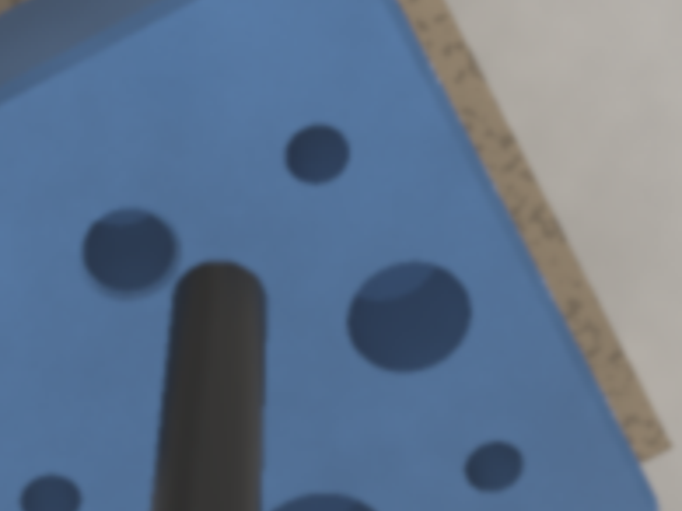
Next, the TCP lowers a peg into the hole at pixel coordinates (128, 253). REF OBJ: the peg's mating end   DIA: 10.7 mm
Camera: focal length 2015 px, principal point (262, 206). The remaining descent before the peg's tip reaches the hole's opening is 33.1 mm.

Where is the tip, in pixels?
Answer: (219, 301)
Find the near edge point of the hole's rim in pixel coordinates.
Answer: (121, 211)
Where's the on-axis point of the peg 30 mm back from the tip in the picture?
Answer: (208, 464)
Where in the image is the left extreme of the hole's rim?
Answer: (82, 260)
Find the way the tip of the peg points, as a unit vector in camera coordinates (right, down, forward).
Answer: [0.02, -0.49, 0.87]
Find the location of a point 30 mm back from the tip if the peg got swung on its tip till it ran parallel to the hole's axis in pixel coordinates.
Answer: (247, 445)
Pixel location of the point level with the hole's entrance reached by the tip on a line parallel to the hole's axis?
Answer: (195, 177)
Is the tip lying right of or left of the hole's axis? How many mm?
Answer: right, 9.8 mm
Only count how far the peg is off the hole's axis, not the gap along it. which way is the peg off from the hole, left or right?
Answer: right
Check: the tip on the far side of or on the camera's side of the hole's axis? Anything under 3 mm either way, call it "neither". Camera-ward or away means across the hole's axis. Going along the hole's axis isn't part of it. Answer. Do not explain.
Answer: camera's side
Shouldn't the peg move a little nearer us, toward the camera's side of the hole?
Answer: No
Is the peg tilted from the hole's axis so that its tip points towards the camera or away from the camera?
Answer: towards
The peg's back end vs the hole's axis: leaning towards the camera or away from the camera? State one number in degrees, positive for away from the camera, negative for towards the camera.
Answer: 3
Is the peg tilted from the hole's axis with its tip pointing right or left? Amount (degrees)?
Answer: right, 8°
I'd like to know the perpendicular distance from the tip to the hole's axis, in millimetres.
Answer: 13.4 mm
